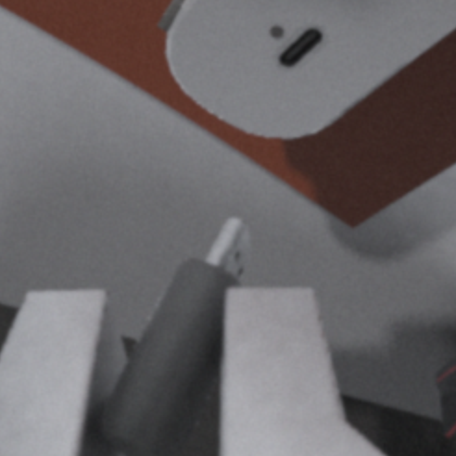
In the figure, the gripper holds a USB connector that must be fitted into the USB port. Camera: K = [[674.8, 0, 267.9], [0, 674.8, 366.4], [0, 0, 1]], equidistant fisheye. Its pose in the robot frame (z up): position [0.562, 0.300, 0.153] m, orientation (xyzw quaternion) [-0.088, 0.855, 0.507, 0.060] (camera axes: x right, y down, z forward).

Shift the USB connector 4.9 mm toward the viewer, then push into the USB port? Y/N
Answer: No. Swing the USB connector's rear end 10° to the right and 10° toward the viewer, pivoting on its tip. Turn it 37° clockwise, as seen from its rear end. Then make that move, and push it straight in.
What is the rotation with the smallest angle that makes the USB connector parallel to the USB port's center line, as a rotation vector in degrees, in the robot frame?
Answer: [9, -11, 0]
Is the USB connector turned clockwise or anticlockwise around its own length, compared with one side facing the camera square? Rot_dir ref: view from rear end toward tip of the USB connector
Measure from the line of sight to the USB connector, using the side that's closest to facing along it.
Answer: anticlockwise
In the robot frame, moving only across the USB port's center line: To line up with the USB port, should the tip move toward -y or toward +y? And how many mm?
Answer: -y, 4.8 mm
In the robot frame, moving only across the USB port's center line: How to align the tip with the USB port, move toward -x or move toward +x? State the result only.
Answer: -x
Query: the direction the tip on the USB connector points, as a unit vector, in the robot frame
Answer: [-0.19, -0.15, -0.97]
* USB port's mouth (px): (300, 48)
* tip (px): (240, 237)
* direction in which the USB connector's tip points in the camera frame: [0.38, -0.86, 0.33]
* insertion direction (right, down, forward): [0.19, -0.86, 0.48]
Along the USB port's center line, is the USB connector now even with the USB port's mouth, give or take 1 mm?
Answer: no
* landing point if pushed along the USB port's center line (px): (289, 73)
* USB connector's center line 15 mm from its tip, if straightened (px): (209, 348)
